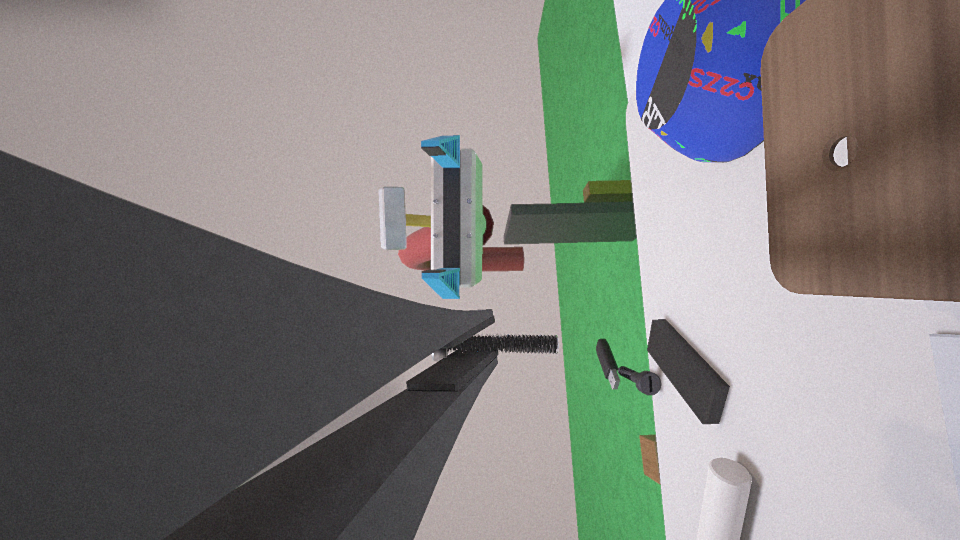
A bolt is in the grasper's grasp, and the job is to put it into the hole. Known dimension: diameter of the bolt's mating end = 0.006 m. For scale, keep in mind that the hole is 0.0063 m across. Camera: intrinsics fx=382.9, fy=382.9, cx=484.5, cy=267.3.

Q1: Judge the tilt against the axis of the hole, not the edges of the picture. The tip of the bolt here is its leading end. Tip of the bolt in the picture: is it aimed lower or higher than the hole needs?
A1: lower
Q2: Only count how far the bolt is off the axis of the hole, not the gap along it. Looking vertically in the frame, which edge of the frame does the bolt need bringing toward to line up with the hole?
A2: The top edge
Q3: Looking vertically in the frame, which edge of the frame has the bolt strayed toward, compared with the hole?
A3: The bottom edge
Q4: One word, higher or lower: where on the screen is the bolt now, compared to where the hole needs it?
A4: lower
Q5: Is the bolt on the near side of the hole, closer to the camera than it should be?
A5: No
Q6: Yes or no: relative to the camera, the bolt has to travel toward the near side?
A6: Yes
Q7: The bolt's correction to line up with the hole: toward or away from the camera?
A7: Toward
